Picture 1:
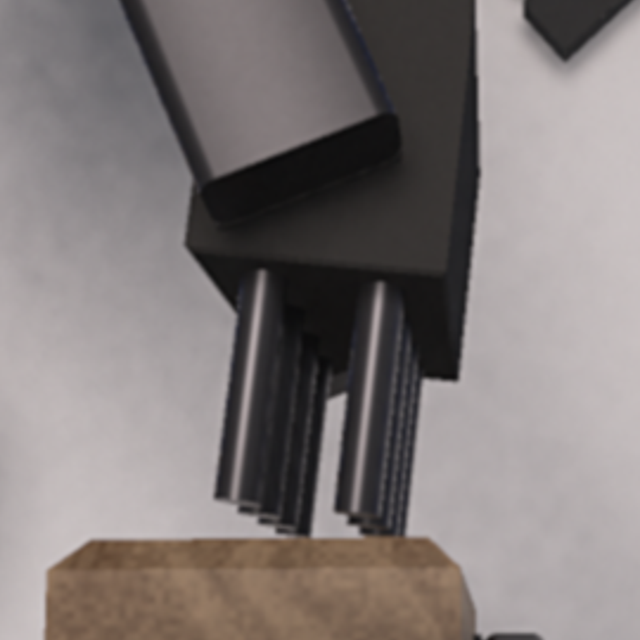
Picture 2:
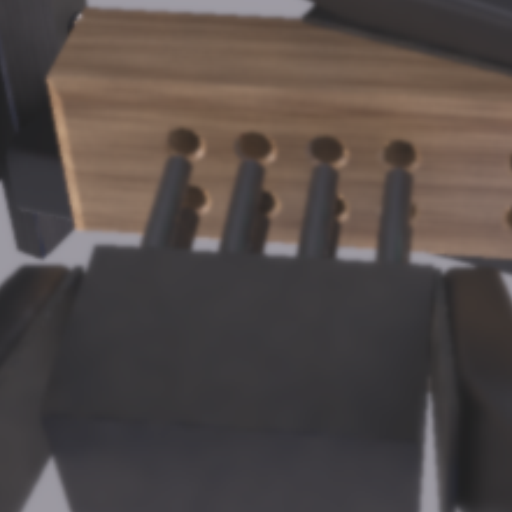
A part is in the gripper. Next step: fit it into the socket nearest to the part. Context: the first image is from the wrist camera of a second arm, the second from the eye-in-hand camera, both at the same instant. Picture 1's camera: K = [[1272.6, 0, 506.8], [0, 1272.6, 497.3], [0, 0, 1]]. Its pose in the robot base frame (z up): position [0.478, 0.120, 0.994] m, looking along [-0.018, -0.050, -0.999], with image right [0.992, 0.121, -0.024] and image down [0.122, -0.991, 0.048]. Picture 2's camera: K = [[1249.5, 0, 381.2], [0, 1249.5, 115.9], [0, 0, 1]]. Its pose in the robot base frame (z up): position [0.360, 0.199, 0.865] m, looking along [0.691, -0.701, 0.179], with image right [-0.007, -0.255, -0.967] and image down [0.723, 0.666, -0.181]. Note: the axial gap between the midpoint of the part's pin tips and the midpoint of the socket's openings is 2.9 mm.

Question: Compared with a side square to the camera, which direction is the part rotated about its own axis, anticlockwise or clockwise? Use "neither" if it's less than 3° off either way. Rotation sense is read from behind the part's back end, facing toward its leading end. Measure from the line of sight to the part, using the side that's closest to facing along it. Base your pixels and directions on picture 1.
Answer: clockwise
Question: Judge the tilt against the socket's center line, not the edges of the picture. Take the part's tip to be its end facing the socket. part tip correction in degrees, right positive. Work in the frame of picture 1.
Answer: 6
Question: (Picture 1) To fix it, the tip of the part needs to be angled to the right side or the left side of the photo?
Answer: It needs to be angled to the right side.
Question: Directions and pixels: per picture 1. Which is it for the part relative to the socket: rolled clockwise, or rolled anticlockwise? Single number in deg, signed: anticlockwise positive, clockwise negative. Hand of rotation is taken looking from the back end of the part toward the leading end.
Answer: 0
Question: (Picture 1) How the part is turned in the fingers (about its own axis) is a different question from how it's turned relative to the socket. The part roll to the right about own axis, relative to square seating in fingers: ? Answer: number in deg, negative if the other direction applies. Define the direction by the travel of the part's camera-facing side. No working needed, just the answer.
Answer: 0
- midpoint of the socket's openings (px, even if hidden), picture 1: (316, 565)
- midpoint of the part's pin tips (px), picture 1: (320, 526)
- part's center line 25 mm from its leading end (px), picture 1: (357, 210)
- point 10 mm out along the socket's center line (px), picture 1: (317, 434)
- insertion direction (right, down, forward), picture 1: [0.01, 0.99, -0.11]
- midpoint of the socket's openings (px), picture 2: (292, 179)
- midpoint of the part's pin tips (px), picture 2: (290, 197)
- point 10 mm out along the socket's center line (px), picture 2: (278, 238)
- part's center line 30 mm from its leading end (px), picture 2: (245, 430)
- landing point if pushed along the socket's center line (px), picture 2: (294, 181)
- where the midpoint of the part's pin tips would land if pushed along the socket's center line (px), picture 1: (320, 565)
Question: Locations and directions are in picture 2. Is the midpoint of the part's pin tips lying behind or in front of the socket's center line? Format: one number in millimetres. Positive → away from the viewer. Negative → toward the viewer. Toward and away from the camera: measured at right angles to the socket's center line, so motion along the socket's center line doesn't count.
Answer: 0.2
